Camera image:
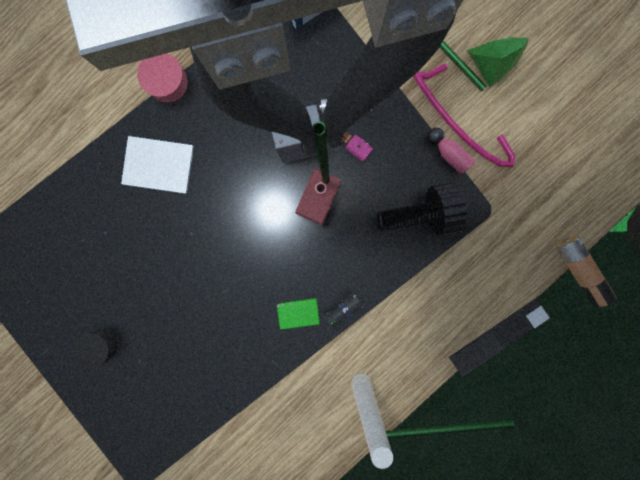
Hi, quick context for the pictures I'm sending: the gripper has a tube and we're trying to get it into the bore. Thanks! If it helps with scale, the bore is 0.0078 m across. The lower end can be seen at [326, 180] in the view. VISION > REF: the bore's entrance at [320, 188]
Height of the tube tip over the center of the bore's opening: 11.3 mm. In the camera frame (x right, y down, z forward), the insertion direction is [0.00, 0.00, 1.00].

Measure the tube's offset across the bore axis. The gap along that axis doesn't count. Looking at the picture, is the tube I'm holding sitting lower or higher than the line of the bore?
higher
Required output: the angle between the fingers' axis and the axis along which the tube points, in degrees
3 deg
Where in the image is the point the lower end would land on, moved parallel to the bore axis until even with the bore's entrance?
[325, 182]
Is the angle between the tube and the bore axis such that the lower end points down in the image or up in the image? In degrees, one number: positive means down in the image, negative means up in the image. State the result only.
0
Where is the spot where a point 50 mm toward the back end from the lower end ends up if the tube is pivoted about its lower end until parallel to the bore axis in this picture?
[327, 167]
